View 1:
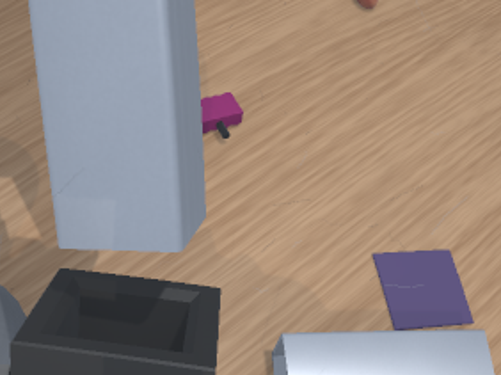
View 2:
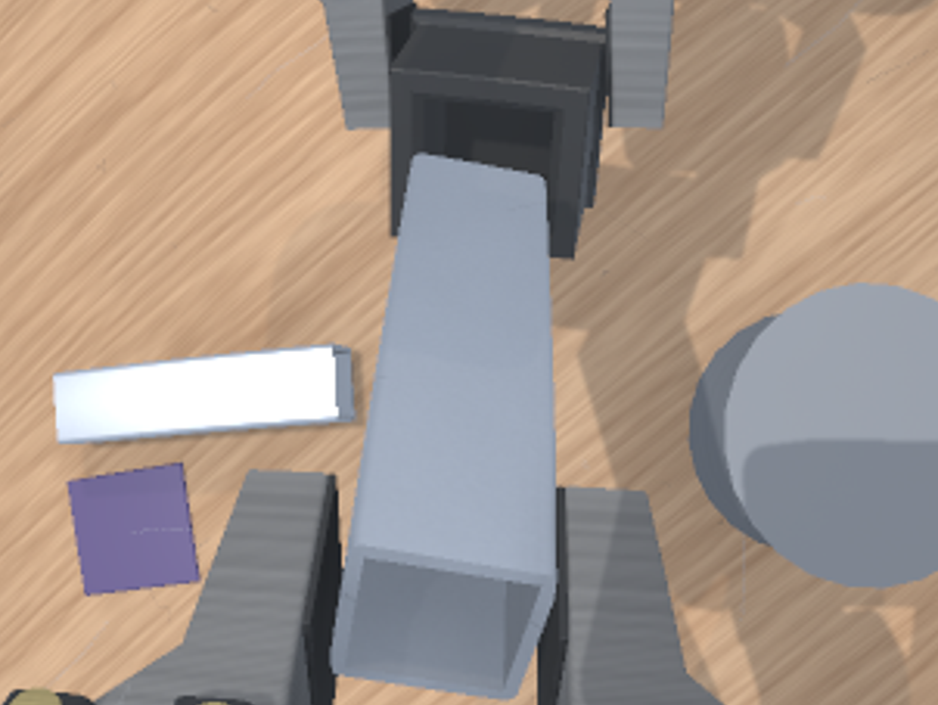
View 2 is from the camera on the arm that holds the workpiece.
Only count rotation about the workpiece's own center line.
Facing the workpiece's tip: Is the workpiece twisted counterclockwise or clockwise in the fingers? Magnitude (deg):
9° counterclockwise
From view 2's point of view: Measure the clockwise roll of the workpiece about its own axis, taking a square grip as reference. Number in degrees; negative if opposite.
+9
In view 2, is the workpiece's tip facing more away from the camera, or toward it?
away
